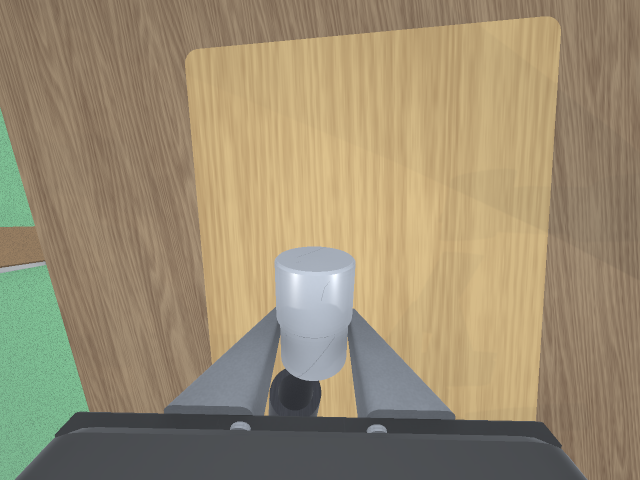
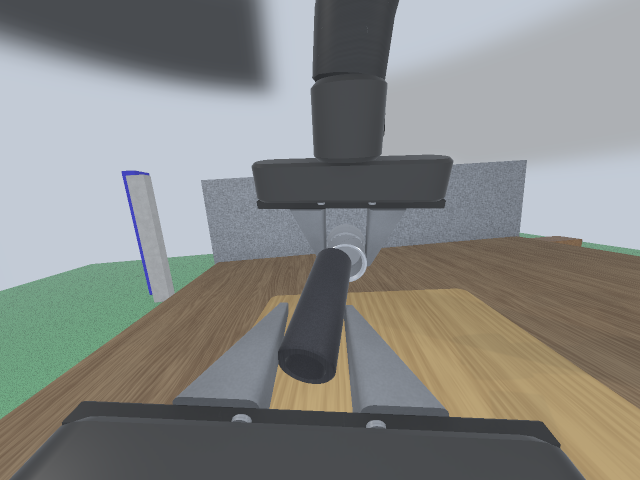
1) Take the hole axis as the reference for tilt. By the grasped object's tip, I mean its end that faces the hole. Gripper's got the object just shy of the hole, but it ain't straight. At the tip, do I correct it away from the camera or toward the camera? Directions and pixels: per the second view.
Away
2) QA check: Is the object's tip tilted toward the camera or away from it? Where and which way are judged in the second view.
The tip is tilted 10° toward the camera.
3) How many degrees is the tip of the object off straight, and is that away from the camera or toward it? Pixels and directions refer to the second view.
10°, toward the camera
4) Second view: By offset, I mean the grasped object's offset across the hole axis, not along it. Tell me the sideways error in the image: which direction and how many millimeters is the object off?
Left, 9 mm
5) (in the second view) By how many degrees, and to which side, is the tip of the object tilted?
6° to the right
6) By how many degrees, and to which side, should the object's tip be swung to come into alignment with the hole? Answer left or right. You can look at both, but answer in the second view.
6 degrees, left
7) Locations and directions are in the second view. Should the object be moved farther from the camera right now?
Yes
